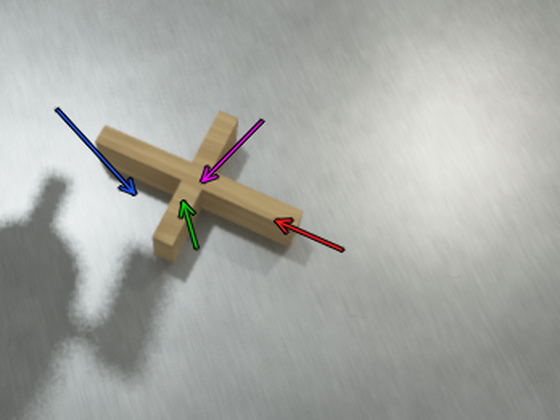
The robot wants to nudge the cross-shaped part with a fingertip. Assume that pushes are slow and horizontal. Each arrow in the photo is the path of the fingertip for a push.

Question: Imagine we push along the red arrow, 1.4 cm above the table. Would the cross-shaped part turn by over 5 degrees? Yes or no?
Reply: No

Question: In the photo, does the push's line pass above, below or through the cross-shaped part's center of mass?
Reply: Through it

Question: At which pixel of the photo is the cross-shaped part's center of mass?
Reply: [196, 185]
